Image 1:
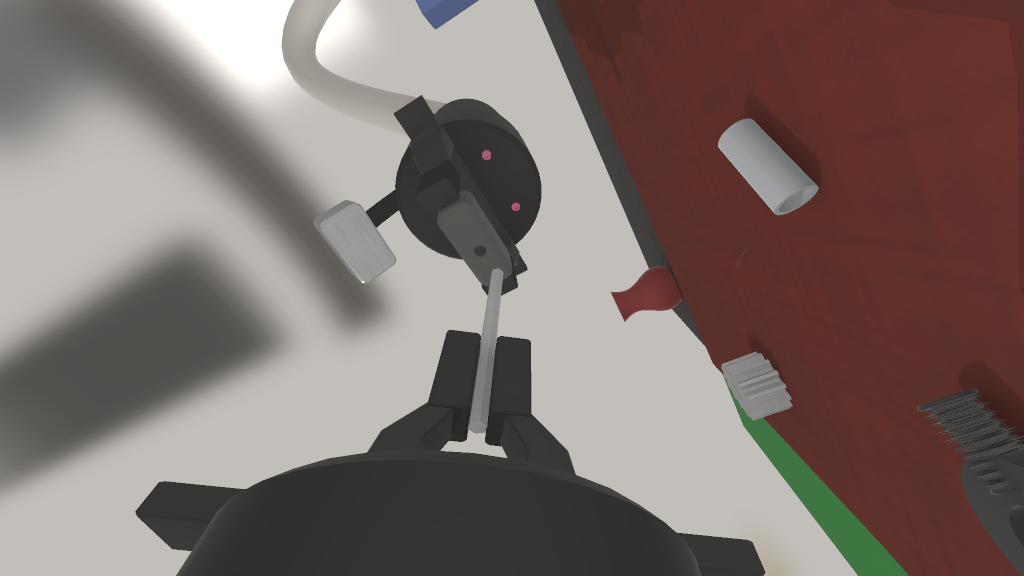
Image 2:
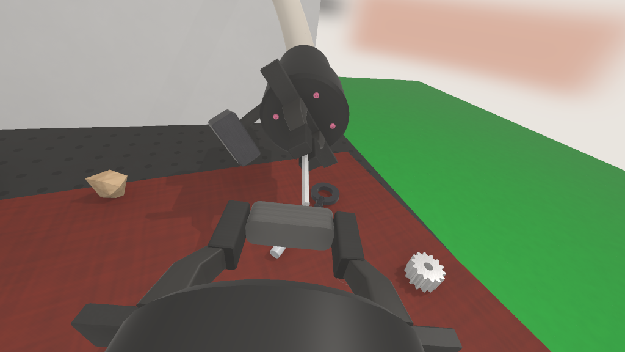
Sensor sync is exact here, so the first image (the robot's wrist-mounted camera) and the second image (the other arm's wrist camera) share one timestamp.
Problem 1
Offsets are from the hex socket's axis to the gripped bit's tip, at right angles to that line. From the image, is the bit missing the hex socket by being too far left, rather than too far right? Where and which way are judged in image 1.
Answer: No
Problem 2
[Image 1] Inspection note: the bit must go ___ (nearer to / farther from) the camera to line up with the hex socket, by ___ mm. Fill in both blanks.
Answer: Nearer to, 3.6 mm
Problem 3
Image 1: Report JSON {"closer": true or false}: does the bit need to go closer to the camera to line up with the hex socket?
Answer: {"closer": true}
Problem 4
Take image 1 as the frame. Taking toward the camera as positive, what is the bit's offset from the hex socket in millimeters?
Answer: -3.6 mm
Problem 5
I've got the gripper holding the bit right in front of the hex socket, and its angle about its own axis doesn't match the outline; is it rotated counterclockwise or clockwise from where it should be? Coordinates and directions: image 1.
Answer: It's rotated 14° clockwise from where it should be.
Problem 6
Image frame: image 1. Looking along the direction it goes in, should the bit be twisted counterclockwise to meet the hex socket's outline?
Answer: Yes.
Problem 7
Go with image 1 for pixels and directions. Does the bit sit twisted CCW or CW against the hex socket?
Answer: It sits twisted 14° CW.
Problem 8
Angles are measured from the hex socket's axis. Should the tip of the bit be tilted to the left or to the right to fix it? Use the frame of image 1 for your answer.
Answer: The tip should be tilted to the left.
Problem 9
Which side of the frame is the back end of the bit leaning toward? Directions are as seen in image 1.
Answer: Left
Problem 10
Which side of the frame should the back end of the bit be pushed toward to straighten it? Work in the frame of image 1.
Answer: Right
